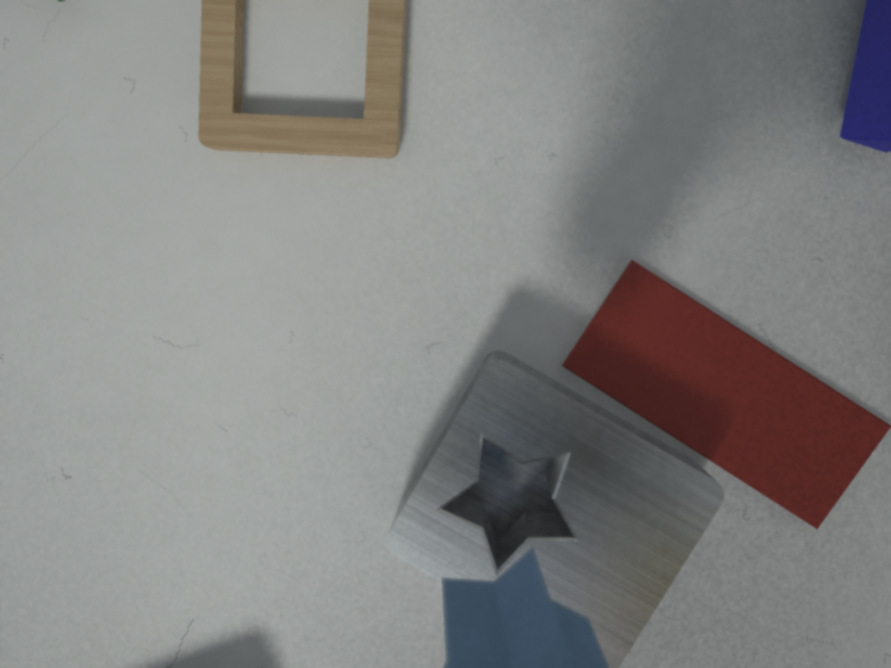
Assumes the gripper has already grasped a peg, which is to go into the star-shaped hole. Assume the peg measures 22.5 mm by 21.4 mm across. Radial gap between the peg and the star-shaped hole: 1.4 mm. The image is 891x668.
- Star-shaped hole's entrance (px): [512, 502]
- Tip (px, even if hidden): [507, 616]
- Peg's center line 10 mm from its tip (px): [515, 653]
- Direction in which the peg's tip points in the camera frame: [-0.03, -0.14, 0.99]
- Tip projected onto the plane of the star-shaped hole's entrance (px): [501, 520]
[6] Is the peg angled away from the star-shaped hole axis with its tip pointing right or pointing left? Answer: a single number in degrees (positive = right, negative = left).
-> -4.4
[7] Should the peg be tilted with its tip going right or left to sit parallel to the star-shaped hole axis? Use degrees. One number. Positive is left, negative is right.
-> -4.4
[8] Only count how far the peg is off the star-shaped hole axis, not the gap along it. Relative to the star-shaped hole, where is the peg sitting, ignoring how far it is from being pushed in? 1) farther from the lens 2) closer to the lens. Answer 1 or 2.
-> 1
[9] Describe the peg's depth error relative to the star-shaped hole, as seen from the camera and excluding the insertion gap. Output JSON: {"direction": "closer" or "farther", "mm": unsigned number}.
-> {"direction": "farther", "mm": 3}
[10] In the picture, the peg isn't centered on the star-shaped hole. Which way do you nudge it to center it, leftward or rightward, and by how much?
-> Rightward, 2 mm
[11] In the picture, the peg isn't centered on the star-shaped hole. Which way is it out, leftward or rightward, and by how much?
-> Leftward, 2 mm
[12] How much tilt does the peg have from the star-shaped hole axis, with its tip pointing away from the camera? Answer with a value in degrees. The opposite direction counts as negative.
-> -3.3
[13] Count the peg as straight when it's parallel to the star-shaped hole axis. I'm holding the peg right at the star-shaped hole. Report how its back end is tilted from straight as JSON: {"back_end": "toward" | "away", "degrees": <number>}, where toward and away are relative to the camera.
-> {"back_end": "away", "degrees": 3.3}
